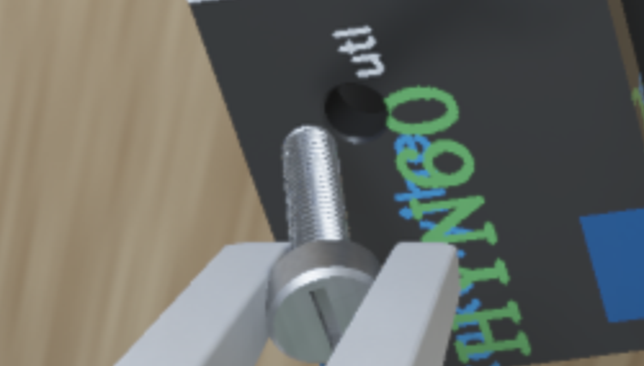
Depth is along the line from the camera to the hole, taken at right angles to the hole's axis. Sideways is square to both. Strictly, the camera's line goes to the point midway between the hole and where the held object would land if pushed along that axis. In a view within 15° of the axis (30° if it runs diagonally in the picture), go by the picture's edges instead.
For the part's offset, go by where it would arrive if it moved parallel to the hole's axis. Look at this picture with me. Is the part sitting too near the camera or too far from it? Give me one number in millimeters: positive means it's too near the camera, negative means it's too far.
-3 mm
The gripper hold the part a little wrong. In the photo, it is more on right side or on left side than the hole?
Left side
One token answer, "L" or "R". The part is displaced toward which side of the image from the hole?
L
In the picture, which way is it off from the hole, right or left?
left
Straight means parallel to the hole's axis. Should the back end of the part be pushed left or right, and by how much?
Left, 17.7°
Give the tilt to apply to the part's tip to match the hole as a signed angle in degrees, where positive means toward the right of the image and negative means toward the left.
+17.7°
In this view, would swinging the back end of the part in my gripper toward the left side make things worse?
No
